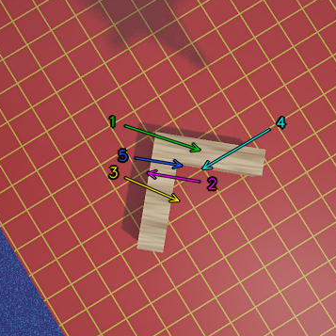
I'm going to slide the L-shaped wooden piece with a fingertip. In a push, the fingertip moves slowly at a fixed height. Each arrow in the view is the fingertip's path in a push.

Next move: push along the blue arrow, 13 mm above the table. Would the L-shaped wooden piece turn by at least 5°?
Yes

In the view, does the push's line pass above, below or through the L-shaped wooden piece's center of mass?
Above it

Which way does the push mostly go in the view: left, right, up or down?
right

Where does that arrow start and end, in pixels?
From (135, 158) to (181, 165)
